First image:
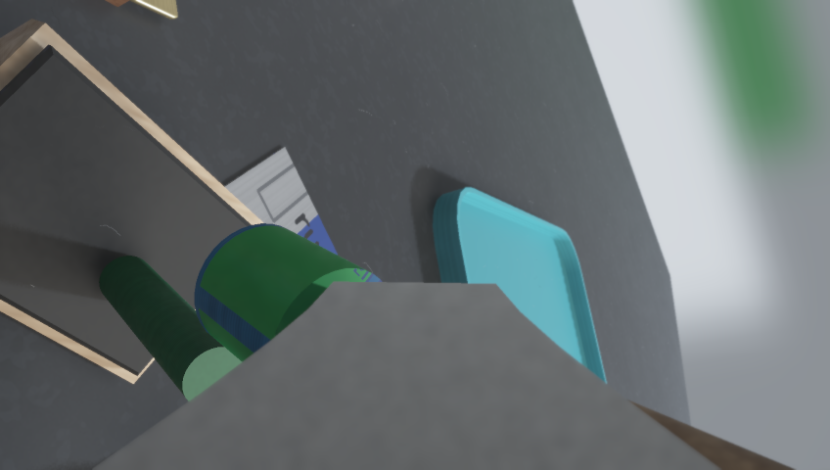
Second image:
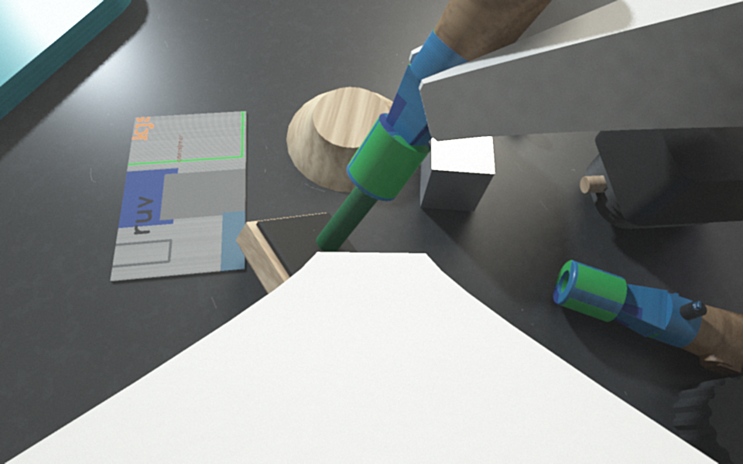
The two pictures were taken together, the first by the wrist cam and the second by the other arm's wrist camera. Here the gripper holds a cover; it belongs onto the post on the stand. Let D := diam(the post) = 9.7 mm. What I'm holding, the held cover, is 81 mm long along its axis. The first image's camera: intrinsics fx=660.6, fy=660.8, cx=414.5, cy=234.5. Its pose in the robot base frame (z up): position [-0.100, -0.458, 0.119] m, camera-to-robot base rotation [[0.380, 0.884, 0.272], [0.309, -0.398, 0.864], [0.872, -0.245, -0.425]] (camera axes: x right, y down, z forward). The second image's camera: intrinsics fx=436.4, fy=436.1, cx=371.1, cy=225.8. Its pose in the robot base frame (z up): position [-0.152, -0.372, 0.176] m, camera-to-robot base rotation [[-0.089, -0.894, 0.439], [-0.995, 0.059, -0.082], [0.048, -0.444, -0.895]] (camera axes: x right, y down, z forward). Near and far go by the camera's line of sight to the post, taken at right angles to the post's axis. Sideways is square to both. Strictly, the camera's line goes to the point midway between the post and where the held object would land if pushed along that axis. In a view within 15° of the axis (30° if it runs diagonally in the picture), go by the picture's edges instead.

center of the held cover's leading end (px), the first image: (254, 284)
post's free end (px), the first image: (214, 377)
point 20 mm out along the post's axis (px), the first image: (280, 449)
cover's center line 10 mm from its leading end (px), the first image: (292, 309)
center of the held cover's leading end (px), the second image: (371, 181)
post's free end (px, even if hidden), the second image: (384, 170)
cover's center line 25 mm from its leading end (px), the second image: (414, 119)
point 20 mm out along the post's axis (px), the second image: (418, 127)
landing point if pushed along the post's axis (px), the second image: (369, 183)
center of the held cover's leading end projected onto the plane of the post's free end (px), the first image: (251, 282)
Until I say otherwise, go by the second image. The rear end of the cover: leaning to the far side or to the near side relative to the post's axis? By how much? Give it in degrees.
1° to the near side
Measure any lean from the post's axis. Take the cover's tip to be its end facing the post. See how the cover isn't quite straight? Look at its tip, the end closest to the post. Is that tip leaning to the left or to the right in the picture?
Right
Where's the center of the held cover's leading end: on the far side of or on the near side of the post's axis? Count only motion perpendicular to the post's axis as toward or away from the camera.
near side
